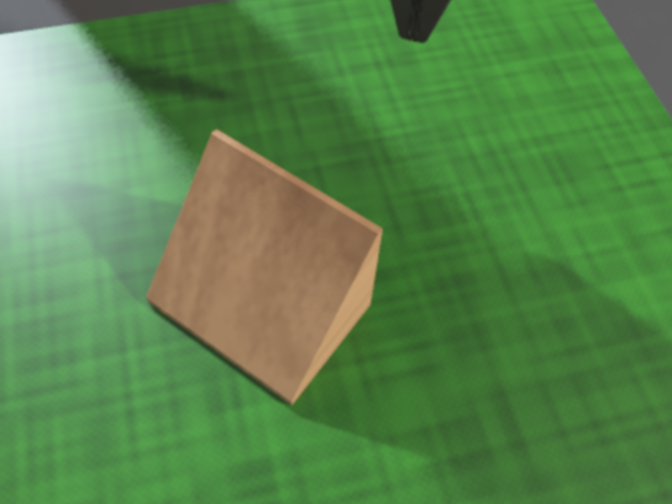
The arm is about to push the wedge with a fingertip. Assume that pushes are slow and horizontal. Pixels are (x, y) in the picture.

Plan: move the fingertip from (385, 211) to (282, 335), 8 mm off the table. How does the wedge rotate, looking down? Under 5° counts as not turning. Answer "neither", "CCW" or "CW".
CW
